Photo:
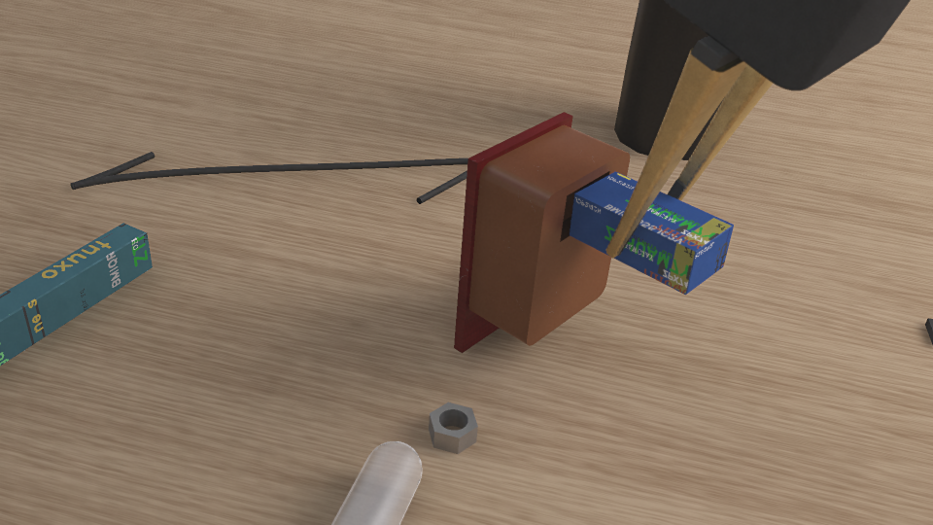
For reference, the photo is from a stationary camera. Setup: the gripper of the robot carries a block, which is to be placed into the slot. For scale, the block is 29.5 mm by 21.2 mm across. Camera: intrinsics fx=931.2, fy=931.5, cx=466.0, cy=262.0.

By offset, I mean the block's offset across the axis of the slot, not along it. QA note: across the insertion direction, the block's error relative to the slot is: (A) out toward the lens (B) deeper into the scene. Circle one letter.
B
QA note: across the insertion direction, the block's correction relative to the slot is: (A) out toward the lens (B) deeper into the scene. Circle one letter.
A
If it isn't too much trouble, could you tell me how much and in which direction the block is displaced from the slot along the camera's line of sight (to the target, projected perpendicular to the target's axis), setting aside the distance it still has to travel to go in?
3 mm away from the camera
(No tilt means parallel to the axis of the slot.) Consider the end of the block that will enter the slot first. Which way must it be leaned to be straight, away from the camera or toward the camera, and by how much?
Toward the camera, 2°
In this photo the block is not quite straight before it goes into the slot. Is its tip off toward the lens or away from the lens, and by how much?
Away from the lens, 2°
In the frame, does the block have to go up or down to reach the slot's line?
It has to go down in the frame.
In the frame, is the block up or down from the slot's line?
It's up from the line in the frame.
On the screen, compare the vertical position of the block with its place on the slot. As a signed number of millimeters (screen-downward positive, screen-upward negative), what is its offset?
-3 mm
